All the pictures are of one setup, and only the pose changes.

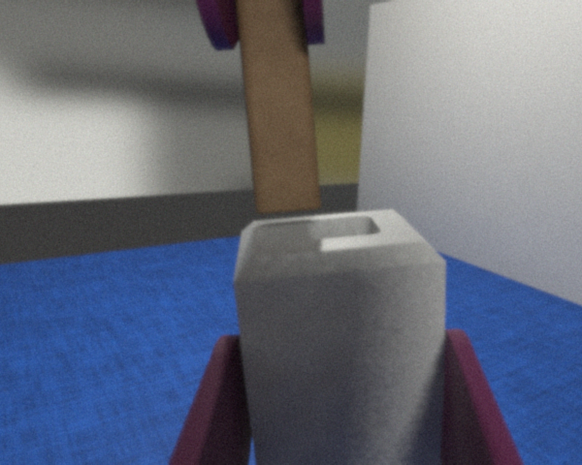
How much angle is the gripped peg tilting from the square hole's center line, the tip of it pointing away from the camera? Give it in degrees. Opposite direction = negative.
-11.2

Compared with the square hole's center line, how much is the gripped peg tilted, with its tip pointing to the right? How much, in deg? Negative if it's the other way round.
0.7

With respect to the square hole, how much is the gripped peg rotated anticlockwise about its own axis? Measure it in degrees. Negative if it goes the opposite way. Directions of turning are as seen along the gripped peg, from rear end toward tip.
3.2

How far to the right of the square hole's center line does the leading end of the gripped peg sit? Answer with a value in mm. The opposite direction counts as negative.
-7.8

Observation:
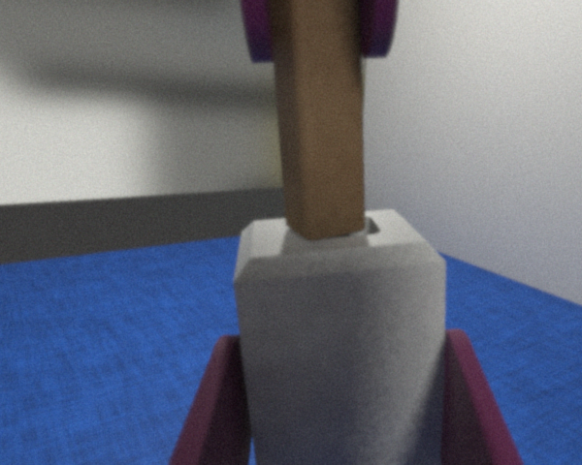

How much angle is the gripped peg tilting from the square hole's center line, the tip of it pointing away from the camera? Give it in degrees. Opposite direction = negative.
2.0

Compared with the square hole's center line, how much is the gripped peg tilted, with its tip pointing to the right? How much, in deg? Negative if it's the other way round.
-0.7

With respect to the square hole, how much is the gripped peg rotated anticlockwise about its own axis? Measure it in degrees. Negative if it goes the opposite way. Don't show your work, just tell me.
19.3

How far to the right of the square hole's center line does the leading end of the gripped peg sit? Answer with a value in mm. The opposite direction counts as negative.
-2.5

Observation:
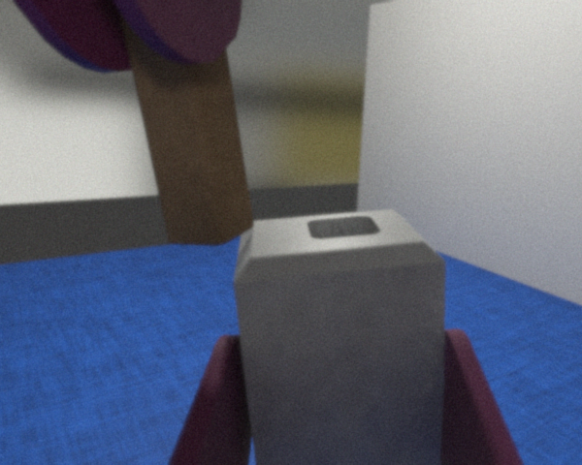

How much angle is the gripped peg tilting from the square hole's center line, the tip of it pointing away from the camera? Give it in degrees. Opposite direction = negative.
0.0

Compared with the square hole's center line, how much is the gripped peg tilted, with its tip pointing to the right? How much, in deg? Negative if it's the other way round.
2.6

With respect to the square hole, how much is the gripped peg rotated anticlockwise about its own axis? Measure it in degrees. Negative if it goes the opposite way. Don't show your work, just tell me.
-28.2

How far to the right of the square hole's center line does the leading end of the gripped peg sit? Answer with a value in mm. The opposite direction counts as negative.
-18.0

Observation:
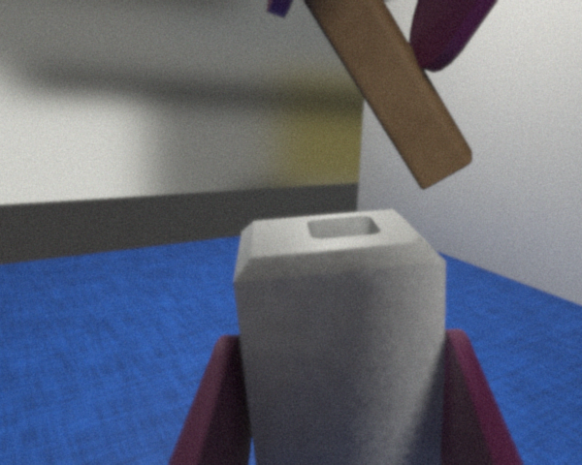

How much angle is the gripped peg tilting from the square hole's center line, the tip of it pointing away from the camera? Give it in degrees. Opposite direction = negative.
-0.2

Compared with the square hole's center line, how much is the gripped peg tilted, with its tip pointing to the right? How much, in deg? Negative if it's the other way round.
30.9

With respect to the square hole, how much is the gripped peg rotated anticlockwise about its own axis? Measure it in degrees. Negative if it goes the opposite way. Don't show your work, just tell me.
-22.6

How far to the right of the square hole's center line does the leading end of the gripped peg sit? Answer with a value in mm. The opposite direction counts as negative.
15.9

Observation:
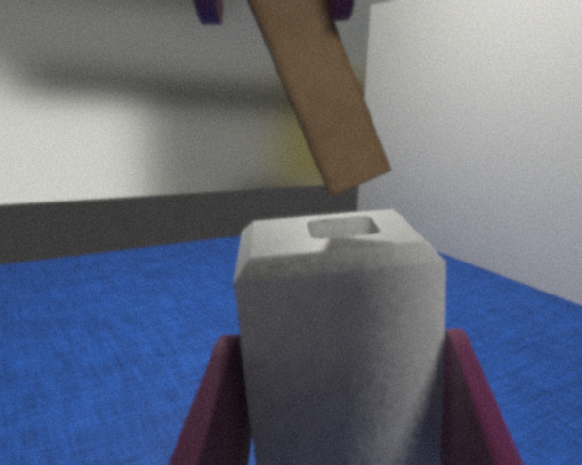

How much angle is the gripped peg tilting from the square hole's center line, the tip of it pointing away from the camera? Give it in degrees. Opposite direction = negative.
-5.2

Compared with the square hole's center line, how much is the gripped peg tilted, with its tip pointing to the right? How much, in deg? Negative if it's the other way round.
19.6

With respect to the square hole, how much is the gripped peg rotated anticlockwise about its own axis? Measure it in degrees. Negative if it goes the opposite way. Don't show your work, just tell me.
-3.2

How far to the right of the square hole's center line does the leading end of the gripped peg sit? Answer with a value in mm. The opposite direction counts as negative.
2.5
